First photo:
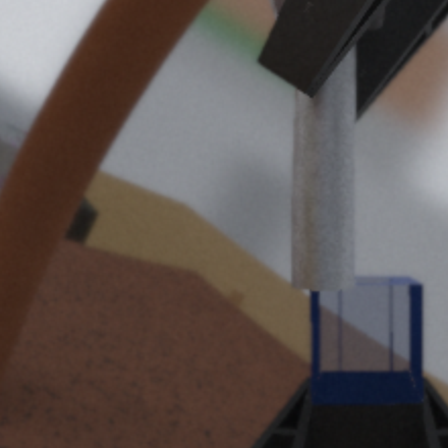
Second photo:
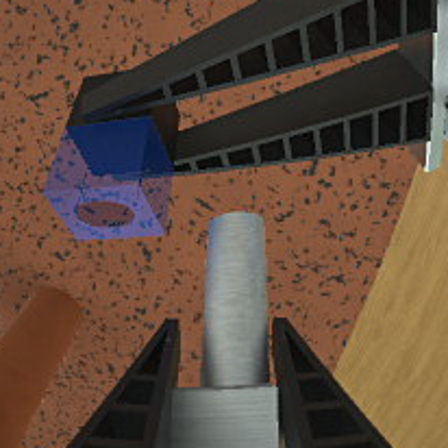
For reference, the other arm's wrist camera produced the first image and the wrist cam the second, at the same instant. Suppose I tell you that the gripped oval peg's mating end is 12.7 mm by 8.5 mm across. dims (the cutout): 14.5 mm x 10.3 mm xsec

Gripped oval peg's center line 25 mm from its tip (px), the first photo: (324, 104)
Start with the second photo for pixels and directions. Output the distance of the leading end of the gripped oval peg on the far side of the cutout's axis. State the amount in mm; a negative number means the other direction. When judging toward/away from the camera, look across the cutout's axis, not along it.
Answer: -5.0
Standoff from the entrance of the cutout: 1.3 mm
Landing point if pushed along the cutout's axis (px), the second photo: (236, 218)
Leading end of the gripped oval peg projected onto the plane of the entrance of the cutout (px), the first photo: (323, 296)
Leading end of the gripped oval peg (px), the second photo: (236, 223)
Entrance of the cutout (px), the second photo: (104, 214)
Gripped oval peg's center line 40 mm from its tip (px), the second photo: (234, 396)
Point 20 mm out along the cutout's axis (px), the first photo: (364, 178)
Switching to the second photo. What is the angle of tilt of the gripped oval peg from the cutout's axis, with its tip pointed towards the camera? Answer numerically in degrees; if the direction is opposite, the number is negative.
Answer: 0
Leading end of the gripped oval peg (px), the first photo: (323, 286)
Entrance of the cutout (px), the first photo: (365, 280)
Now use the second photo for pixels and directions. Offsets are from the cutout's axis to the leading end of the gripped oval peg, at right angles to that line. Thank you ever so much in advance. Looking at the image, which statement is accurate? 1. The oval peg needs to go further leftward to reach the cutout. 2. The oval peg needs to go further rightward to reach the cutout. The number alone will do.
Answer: 1
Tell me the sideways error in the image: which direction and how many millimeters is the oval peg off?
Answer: Right, 29.6 mm
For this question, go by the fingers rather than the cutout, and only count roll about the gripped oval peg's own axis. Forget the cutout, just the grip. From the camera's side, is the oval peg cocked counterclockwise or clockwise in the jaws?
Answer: counterclockwise
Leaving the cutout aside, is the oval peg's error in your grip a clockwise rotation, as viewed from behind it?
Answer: No
